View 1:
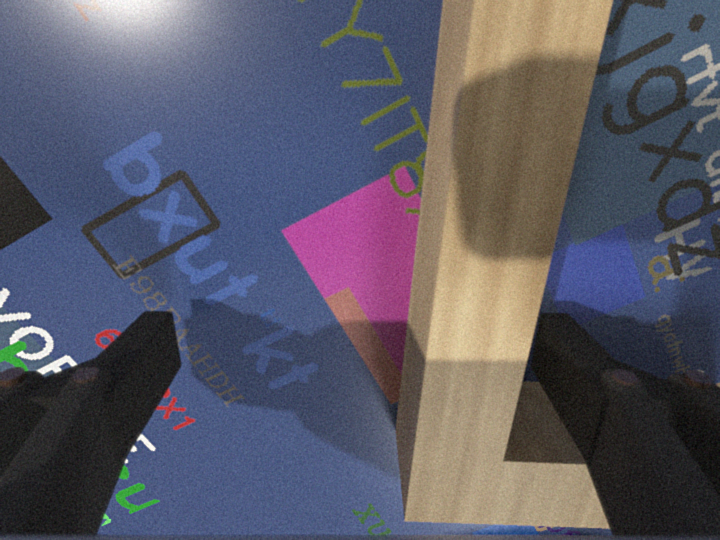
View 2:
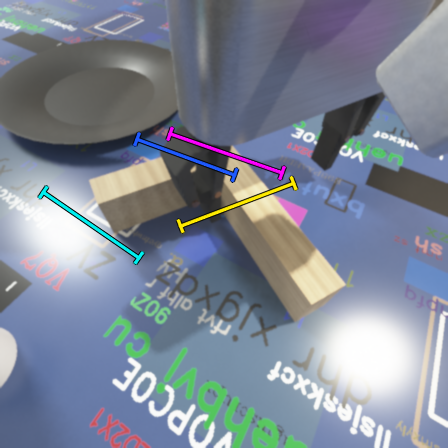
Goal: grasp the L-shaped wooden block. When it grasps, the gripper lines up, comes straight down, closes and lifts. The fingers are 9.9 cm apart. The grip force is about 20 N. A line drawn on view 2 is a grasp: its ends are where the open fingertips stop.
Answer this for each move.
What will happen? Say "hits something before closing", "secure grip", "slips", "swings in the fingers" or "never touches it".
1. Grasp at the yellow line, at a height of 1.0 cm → secure grip
